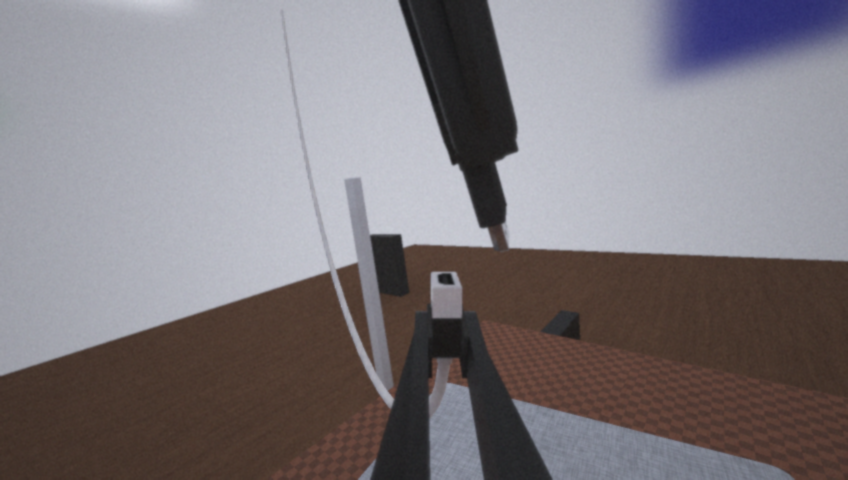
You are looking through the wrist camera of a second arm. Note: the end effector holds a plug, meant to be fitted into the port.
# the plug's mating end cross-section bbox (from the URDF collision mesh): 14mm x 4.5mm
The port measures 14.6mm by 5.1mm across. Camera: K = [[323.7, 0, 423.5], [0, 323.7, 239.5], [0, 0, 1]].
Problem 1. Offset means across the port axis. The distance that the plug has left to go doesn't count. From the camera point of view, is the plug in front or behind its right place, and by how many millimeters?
In front, 3 mm
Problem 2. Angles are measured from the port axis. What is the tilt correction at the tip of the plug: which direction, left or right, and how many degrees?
Left, 18°
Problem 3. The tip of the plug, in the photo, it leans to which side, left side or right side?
right
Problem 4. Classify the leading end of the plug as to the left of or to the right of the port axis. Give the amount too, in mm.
Right, 18 mm
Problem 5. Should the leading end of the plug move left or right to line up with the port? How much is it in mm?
Left, 18 mm
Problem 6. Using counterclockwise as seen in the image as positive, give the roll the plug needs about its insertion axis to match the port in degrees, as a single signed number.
16
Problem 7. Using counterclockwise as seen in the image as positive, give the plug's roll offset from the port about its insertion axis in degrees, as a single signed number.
-16
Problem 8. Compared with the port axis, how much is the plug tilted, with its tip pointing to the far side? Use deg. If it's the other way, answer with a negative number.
12
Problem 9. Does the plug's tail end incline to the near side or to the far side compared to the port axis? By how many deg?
Near side, 12°
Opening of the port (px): [445, 278]
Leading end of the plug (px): [502, 243]
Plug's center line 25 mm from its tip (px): [479, 165]
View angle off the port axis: 74°
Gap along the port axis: 13 mm
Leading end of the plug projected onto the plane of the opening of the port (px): [500, 283]
